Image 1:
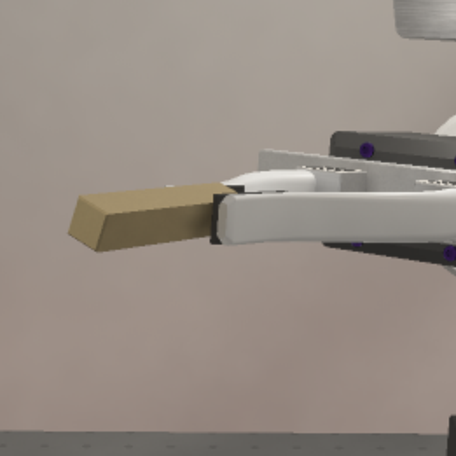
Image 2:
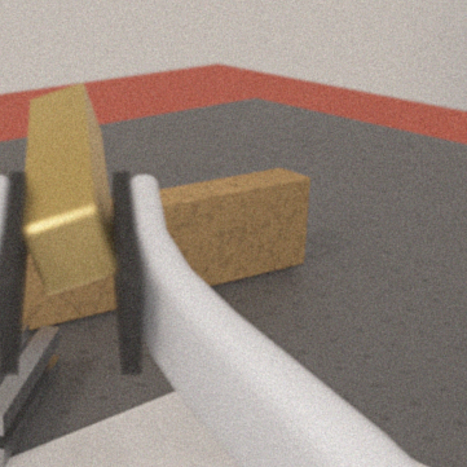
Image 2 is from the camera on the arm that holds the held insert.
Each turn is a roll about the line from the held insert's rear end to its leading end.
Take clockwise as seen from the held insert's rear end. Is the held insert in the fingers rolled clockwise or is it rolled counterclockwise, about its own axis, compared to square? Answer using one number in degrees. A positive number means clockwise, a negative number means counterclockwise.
-19

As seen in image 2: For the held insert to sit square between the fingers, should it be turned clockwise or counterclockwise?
clockwise
